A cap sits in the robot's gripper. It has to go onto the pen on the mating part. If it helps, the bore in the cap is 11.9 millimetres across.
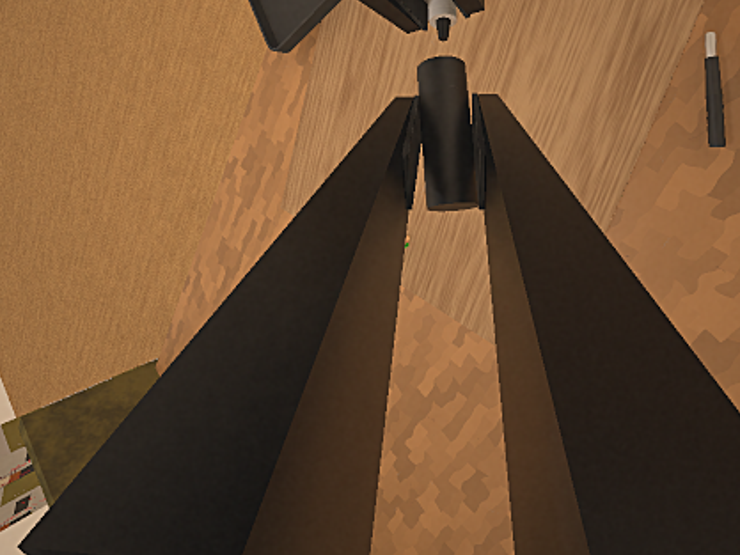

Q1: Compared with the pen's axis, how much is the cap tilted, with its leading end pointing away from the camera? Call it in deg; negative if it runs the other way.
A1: 1
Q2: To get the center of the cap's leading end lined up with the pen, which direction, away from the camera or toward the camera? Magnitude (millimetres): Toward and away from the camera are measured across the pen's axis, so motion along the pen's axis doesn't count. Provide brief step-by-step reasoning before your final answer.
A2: Leading end at (440, 67), pen at (443, 39)
Gap along the axis ≈ 11.9 mm
Pushed straight on, it lands at (440, 33)
Its miss has a component of 5.5 px toward the camera
Scale that way ≈ 1.52 px/mm
Offset = 5.5 / 1.52 = 3.6 mm
So: 3.6 mm away
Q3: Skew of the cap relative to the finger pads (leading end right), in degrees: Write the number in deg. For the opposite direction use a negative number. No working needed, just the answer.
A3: -4
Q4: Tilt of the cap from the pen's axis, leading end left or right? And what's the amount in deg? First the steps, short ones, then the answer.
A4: Leading end at (440, 67)
30 mm back along its center line: (448, 157)
If it were straight, that would be at (443, 157)
The difference has a component of 5.6 px right
At about 3.3 px/mm, that's 5.6 / 3.3 = 1.7 mm
Its rear end leans asin(1.7 / 30) = 3° that way, so its leading end points left
So: 3 degrees left
